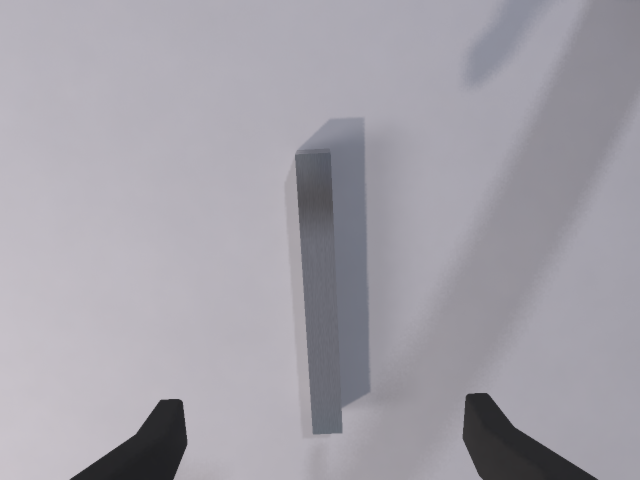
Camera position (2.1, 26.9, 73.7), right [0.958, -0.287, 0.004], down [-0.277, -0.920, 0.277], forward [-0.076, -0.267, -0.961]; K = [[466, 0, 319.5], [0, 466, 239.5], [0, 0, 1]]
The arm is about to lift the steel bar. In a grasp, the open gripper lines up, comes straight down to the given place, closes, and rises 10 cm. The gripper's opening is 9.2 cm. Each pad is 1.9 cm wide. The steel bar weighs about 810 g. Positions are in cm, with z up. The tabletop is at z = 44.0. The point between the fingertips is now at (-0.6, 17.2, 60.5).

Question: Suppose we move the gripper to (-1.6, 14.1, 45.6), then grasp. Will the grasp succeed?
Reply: Yes

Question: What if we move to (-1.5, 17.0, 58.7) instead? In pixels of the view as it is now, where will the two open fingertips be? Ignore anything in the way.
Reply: (177, 402) and (425, 397)

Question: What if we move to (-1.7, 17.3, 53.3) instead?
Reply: (204, 329) and (395, 325)
